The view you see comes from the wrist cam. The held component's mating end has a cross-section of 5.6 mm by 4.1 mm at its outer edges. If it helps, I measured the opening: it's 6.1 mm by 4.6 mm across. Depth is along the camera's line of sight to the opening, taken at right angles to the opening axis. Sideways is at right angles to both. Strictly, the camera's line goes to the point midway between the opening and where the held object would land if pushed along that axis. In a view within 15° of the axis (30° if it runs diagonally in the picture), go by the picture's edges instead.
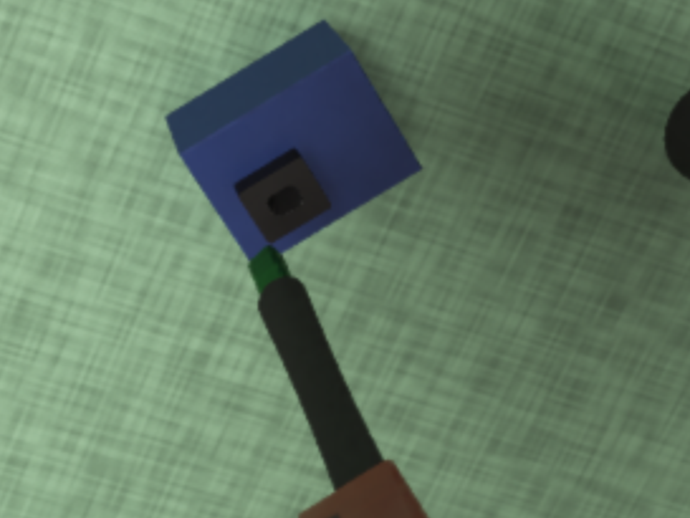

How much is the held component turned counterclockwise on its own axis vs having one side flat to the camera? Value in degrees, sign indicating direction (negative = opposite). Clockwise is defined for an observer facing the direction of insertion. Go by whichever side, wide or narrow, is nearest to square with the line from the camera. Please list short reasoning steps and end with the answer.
Across its tip, its midline runs from (253, 273) to (277, 250)
Square to the camera, that would run from (249, 268) to (281, 255)
So it's rolled about 20° counterclockwise
Answer: 20
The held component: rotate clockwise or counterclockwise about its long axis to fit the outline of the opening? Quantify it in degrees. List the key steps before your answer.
Across its tip, its midline runs from (253, 273) to (277, 250)
Matched to the opening, that would run from (251, 270) to (279, 252)
So it's rolled about 11° counterclockwise
Answer: clockwise, 11 degrees
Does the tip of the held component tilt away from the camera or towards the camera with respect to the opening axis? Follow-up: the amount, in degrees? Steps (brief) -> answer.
If it were straight, the held component would be seen about 38° from end-on
It's seen about 27° from end-on
Its tail end leans 38 - 27 = 11° towards the camera, so its tip points away from the camera
Answer: away, 11 degrees
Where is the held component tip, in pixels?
(265, 261)
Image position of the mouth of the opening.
(285, 201)
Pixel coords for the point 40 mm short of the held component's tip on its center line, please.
(332, 413)
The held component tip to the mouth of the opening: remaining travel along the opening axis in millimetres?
13.4 mm
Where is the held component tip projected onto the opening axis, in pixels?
(309, 247)
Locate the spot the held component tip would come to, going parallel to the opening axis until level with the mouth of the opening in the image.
(244, 214)
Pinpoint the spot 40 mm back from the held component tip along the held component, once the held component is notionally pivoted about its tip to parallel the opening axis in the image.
(356, 465)
